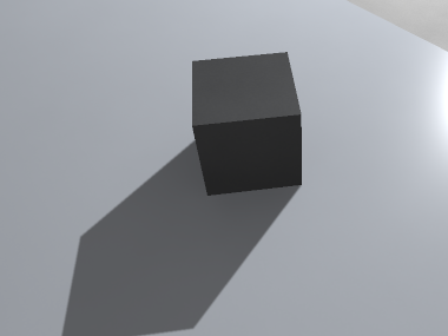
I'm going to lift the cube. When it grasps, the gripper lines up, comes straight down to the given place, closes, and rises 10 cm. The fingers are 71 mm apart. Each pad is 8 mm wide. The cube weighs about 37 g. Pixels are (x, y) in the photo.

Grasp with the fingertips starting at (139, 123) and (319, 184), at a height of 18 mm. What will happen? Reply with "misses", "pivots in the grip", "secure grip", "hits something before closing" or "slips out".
slips out
